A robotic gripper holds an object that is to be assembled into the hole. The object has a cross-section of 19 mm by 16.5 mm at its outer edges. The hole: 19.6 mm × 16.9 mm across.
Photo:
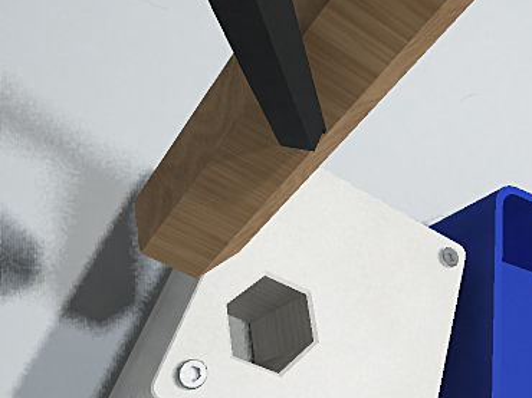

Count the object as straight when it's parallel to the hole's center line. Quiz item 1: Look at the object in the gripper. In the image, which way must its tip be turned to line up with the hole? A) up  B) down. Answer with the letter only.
A
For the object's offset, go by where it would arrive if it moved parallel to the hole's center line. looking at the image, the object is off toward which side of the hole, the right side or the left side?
the left side
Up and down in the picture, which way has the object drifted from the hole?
Up
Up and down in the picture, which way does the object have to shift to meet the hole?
Down
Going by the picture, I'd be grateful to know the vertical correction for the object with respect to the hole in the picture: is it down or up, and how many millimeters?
Down, 9.1 mm
